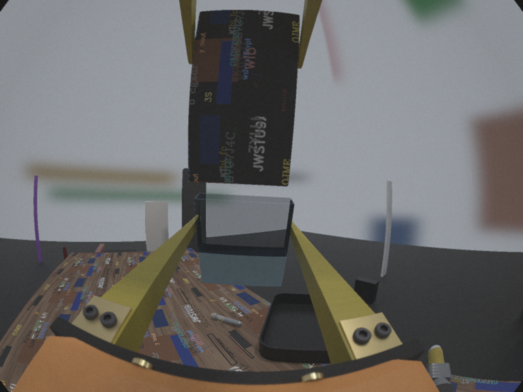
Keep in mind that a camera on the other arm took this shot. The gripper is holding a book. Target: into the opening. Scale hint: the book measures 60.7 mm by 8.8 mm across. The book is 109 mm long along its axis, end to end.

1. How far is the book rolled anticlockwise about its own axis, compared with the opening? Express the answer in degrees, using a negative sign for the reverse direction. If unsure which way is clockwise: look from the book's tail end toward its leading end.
0
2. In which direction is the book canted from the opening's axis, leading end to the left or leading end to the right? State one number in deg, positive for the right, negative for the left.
0
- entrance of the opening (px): [244, 198]
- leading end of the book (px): [238, 182]
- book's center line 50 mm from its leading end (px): [242, 98]
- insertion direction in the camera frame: [-0.07, 0.94, 0.33]
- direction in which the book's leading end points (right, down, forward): [-0.06, 0.94, 0.33]
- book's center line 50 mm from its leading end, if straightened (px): [242, 98]
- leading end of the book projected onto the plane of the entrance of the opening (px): [237, 200]
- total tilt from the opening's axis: 0°
